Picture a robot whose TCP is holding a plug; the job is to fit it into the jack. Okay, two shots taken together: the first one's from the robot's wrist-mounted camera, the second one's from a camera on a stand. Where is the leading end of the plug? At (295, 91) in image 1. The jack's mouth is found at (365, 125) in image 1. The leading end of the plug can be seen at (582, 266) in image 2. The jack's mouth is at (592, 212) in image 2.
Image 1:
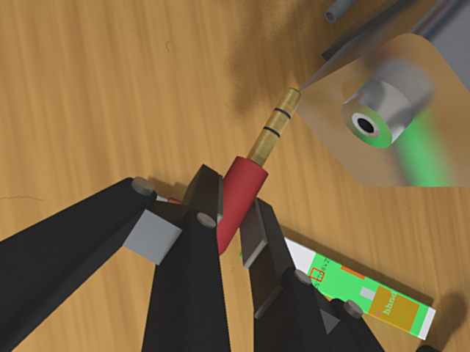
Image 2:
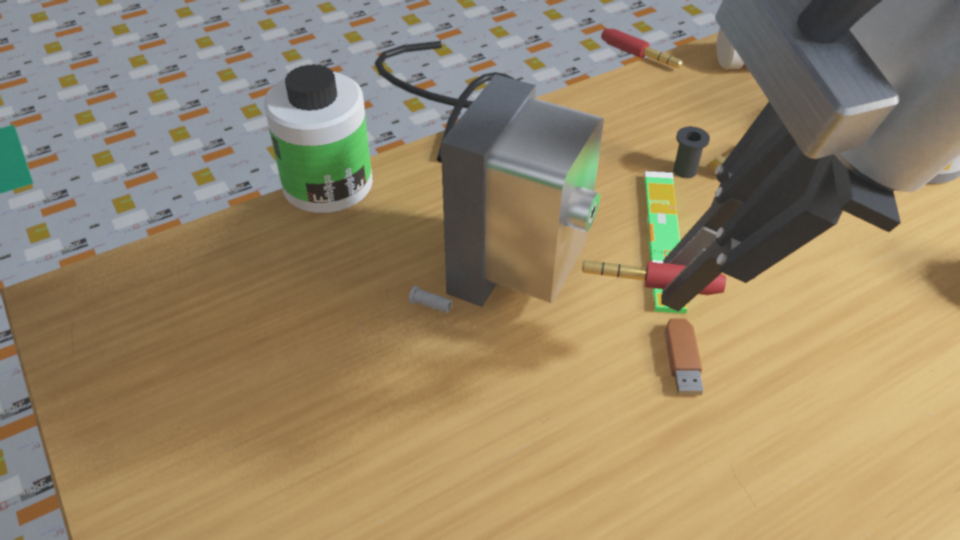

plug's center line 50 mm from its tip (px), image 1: (222, 218)
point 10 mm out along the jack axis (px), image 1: (345, 146)
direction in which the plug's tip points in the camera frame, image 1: [0.50, -0.86, 0.15]
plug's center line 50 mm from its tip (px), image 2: (690, 279)
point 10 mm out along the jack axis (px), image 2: (612, 219)
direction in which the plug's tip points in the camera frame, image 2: [-0.99, -0.13, 0.11]
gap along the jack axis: 4.4 mm
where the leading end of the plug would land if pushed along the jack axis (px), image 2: (573, 263)
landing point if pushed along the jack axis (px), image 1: (303, 83)

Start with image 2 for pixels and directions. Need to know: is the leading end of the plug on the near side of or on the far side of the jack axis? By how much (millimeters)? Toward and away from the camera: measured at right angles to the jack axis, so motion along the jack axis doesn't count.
near side, 5.9 mm

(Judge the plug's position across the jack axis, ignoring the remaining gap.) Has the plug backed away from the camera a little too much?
No

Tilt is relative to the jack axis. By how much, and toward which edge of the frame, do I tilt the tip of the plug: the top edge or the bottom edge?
11° toward the top edge

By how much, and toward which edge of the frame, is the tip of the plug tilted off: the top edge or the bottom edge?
11° toward the bottom edge

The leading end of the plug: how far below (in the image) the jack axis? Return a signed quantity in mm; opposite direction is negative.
25.4

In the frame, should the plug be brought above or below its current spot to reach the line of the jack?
Above

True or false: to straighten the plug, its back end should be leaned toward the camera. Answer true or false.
true

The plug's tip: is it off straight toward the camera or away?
Toward, by 11°.

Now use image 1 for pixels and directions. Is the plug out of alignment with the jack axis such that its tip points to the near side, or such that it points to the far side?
near side
